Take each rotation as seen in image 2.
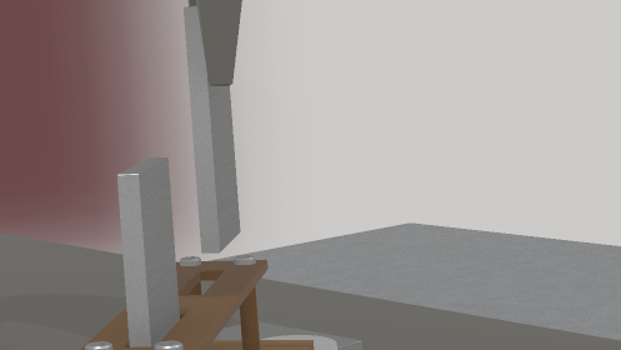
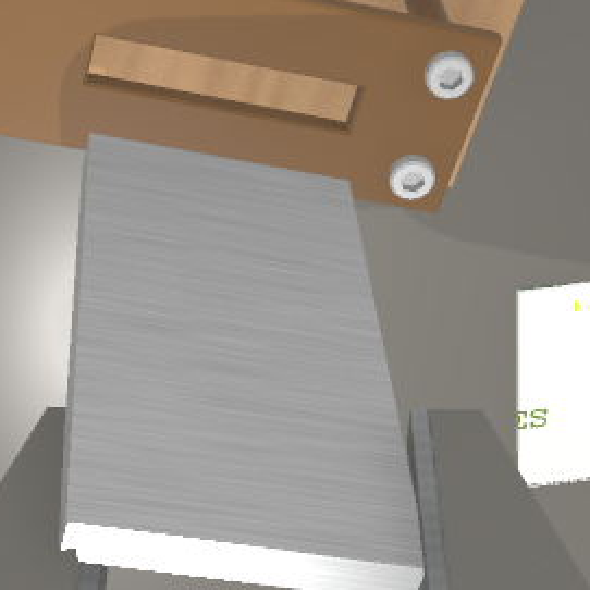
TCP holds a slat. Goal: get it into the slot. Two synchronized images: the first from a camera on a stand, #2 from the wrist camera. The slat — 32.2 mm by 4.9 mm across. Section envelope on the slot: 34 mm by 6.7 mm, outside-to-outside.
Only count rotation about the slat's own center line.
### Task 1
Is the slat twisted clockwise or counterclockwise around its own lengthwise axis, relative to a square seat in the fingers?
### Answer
clockwise
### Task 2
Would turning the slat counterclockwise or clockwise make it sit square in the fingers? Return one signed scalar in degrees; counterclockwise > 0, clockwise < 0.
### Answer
14
